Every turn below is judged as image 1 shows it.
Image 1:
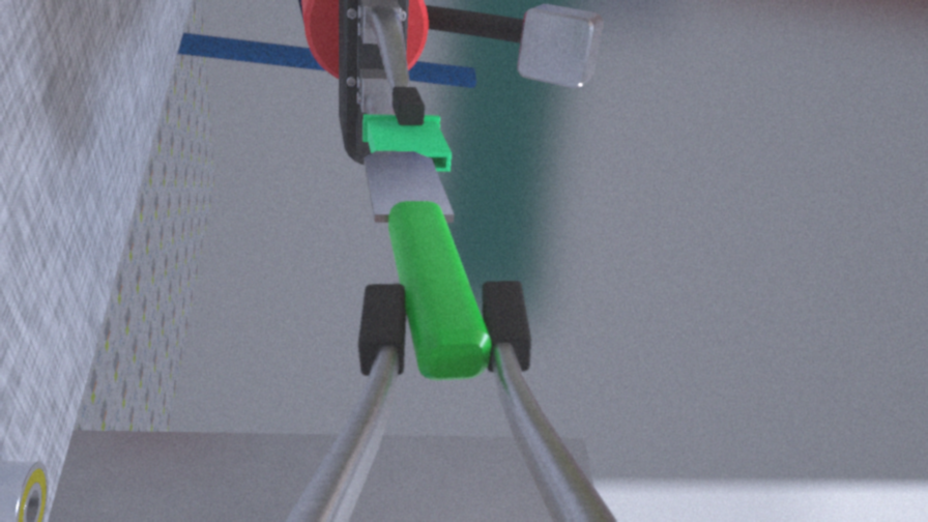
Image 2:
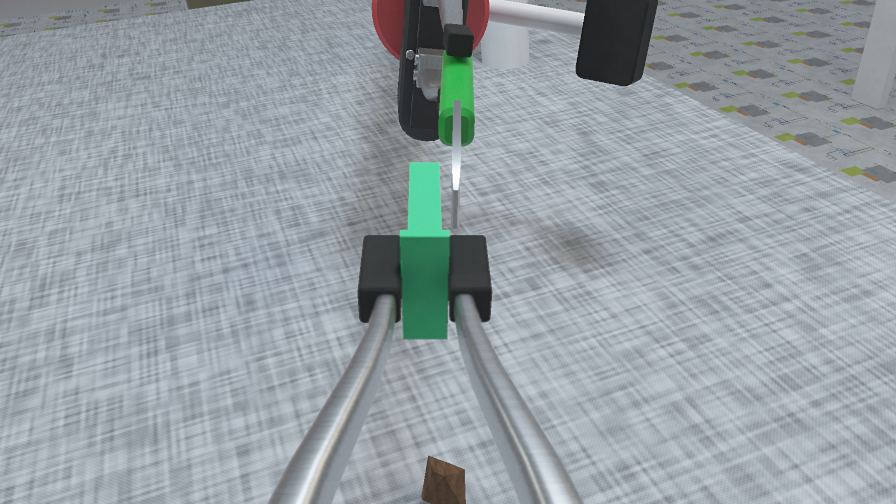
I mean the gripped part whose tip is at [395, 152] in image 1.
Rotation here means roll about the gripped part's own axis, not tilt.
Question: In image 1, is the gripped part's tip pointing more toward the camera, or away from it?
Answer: away
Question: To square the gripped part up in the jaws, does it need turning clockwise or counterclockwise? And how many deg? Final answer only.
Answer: 5° counterclockwise
